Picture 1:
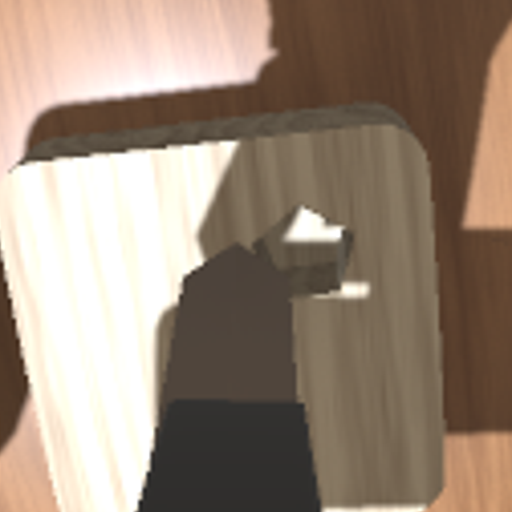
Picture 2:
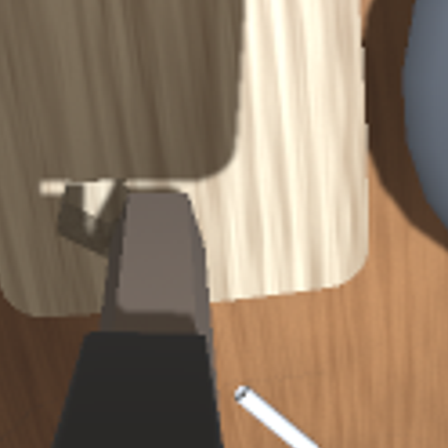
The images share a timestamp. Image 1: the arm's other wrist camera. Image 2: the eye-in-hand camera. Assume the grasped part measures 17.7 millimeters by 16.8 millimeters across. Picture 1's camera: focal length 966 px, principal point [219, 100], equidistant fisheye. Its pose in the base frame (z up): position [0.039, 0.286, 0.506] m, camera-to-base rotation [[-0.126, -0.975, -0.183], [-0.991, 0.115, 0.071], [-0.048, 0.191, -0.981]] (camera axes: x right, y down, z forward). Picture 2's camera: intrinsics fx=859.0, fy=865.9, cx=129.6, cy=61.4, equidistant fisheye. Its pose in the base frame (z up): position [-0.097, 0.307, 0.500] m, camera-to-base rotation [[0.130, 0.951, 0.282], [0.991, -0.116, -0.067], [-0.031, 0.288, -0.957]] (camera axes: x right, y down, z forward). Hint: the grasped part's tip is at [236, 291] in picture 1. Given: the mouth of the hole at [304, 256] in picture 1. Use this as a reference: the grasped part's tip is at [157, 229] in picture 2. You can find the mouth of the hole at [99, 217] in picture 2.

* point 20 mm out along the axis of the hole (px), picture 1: [309, 300]
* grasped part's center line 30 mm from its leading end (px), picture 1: [231, 381]
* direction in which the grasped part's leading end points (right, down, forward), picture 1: [0.04, -0.24, 0.97]
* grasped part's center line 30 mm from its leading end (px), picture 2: [155, 309]
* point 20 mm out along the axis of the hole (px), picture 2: [92, 268]
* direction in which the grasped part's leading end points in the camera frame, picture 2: [0.04, -0.24, 0.97]
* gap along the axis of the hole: 9.8 mm
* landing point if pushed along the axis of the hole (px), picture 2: [157, 205]
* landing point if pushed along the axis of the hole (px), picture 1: [238, 270]
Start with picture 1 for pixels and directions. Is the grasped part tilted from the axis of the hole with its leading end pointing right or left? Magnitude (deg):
left, 0.4 degrees
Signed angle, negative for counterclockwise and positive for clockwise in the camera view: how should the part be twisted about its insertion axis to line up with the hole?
-7.4°
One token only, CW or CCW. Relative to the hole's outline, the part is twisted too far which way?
CW
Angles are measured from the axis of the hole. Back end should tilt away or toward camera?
toward
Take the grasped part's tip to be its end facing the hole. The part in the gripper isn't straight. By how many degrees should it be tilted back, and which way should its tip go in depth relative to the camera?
2.9°, tip away from the camera
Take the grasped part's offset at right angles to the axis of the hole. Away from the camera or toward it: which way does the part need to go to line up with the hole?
toward
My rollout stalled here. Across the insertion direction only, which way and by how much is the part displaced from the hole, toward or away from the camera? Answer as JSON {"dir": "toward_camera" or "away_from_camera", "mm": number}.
{"dir": "away_from_camera", "mm": 2.5}
